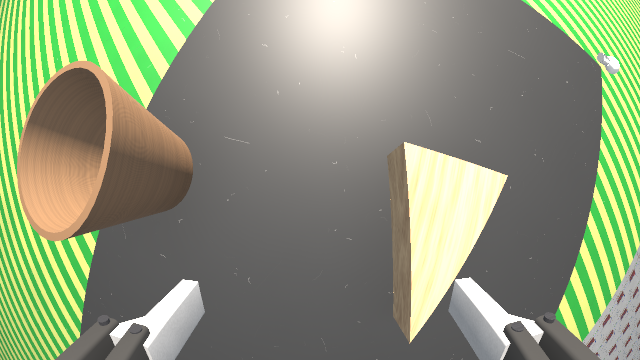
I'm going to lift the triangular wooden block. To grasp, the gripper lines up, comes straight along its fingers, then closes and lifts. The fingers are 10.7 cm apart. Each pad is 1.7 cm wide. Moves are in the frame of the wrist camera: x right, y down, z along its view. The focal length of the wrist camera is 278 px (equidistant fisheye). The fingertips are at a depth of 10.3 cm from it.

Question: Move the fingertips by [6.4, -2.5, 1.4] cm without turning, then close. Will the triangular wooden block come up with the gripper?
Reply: No.

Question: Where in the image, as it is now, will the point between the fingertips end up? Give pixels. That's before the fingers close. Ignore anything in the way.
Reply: [460, 232]

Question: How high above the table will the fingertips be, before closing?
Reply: 4.4 cm

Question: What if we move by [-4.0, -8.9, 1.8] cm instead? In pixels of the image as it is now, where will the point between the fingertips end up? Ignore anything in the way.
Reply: [239, 95]

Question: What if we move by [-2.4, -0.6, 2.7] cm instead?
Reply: [277, 269]

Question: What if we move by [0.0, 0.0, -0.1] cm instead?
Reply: [326, 306]

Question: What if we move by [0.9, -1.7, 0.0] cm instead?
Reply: [351, 265]
